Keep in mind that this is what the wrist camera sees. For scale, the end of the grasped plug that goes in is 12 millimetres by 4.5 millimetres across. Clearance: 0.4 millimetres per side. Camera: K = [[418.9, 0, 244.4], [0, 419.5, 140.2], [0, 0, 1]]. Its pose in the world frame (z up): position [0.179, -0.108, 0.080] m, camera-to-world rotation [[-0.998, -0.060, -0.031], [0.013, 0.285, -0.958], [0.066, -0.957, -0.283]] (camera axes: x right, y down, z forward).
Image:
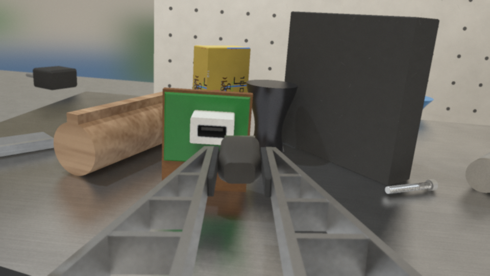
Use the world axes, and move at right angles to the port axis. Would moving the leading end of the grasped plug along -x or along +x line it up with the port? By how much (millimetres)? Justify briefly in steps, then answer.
Move right ≈ -12.2 mm, along [-1.00, 0.00, -0.06]
Move to the far side ≈ 3.3 mm, along [0.06, 0.00, -1.00]
x: -12.2 × -1.0 + 3.3 × 0.06 = 12.4 mm
Final answer: +x, 12.4 mm

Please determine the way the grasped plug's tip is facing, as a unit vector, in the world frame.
[-0.01, -1.00, -0.02]

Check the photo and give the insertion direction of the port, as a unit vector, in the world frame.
[0.00, -1.00, 0.00]

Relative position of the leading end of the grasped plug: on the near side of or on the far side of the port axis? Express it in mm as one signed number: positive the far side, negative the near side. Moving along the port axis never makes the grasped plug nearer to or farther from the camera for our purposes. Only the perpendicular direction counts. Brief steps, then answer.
Tip at x=239, y=140, port at x=211, y=131
Gap along the axis ≈ 20.6 mm
Pushed straight in, it lands at x=239, y=127
Its miss has a component of 7.2 px to the near side
Scale that way ≈ 2.17 px/mm
Offset = 7.2 / 2.17 = 3.3 mm
Final answer: -3.3

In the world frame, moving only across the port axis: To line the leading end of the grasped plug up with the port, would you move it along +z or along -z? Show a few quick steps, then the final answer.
Move right ≈ -12.2 mm, along [-1.00, 0.00, -0.06]
Move to the far side ≈ 3.3 mm, along [0.06, 0.00, -1.00]
z: -12.2 × -0.06 + 3.3 × -1.0 = -2.6 mm
Final answer: -z
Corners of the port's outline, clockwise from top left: x=197, y=124, x=226, y=126, x=225, y=138, x=197, y=136
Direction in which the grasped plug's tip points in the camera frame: [-0.01, -0.26, 0.96]
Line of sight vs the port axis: 16 degrees
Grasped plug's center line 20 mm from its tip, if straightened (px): x=240, y=157
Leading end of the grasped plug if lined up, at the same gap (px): x=208, y=145
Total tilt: 1 degree
